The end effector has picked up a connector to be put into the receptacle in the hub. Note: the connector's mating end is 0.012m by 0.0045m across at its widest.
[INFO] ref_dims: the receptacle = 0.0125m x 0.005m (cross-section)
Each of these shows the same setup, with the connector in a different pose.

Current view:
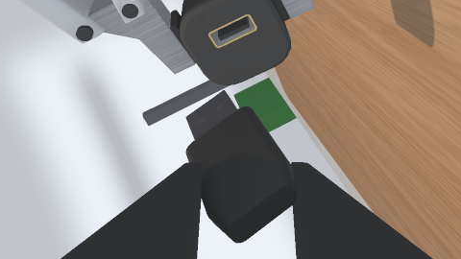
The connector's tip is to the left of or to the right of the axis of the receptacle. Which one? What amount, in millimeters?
left, 7.6 mm
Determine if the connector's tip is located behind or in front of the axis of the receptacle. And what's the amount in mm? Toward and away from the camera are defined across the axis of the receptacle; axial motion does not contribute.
behind, 11.4 mm
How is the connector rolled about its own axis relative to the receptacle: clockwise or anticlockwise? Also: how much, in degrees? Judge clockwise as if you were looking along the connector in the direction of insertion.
anticlockwise, 2°
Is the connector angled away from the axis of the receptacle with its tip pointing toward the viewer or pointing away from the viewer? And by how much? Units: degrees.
away, 7°
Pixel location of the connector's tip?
(209, 108)
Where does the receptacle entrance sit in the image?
(232, 31)
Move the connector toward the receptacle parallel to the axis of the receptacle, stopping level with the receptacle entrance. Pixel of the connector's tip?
(208, 66)

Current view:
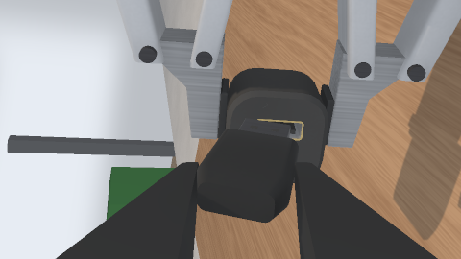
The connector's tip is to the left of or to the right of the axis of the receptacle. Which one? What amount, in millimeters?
left, 3.2 mm
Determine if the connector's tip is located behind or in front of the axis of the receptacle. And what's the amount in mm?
in front, 4.3 mm
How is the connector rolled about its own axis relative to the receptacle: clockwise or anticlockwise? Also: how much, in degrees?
0°
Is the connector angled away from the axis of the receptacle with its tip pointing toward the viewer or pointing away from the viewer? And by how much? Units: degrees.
away, 12°
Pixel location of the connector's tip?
(267, 129)
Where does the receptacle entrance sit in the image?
(279, 129)
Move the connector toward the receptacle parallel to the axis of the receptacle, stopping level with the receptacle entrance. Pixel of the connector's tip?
(265, 117)

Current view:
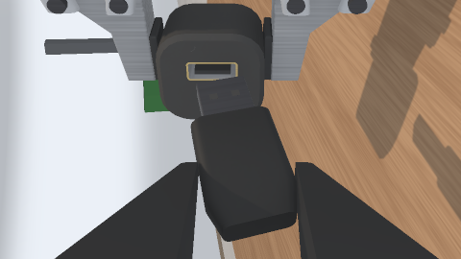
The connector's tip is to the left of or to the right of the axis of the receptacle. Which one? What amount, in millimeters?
right, 2.4 mm
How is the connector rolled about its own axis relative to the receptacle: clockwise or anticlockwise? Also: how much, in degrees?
0°
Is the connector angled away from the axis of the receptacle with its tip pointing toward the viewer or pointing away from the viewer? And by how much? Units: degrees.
toward, 4°
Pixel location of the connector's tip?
(220, 85)
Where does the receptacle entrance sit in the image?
(212, 71)
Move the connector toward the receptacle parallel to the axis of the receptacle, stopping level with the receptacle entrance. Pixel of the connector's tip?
(221, 71)

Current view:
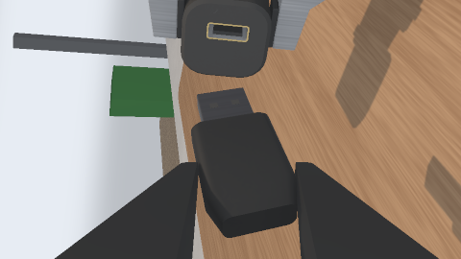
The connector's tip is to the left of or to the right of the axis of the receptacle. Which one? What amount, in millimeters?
left, 0.7 mm
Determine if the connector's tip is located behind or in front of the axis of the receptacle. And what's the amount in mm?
behind, 1.5 mm
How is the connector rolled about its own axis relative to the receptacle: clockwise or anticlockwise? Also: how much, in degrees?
anticlockwise, 7°
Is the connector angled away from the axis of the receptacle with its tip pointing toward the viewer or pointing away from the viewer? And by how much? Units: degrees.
away, 3°
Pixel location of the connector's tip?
(220, 97)
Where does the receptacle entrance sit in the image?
(227, 32)
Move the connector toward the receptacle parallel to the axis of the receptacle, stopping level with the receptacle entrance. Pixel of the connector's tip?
(225, 36)

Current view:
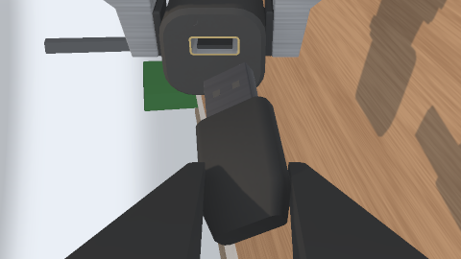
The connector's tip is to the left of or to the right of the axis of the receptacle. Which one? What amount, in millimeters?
right, 4.2 mm
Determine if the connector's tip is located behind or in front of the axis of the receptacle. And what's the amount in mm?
behind, 1.6 mm
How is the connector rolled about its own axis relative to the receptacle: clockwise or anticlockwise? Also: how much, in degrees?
anticlockwise, 29°
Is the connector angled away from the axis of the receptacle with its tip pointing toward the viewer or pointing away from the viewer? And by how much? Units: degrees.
toward, 11°
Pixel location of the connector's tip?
(228, 75)
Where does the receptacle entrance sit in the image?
(214, 45)
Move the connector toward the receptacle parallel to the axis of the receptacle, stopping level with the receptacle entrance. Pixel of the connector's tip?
(229, 52)

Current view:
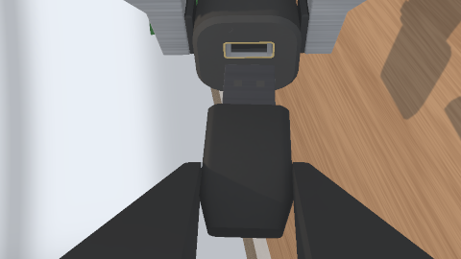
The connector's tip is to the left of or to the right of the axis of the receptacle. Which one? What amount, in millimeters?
right, 0.2 mm
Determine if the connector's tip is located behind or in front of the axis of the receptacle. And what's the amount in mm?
in front, 1.6 mm
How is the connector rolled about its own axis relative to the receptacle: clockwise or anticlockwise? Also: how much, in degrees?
clockwise, 1°
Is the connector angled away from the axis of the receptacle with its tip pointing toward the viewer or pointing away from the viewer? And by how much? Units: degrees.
toward, 5°
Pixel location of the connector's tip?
(249, 69)
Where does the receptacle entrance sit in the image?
(248, 50)
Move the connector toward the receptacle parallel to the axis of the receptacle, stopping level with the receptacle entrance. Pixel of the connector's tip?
(249, 45)

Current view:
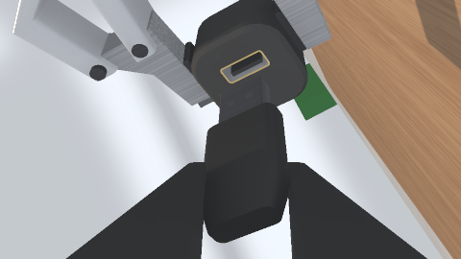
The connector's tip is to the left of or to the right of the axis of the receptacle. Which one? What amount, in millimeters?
left, 0.1 mm
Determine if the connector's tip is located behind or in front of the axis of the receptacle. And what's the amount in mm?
in front, 0.1 mm
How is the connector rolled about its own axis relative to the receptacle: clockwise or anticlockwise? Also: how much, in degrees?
0°
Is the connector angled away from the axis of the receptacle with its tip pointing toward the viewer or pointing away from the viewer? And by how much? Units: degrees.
0°
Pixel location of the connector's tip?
(244, 90)
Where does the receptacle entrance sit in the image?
(245, 67)
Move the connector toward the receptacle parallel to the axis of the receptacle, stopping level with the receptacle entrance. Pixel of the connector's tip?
(244, 67)

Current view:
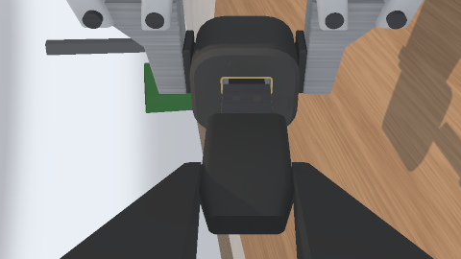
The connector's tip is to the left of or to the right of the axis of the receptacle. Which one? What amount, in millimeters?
0.0 mm
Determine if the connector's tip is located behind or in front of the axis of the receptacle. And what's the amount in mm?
0.0 mm
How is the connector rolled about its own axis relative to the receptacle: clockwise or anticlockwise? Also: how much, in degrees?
0°
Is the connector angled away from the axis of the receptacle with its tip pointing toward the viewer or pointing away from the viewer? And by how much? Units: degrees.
0°
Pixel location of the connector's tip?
(246, 90)
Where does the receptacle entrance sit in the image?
(246, 85)
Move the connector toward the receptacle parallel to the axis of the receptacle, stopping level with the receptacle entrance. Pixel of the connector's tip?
(246, 85)
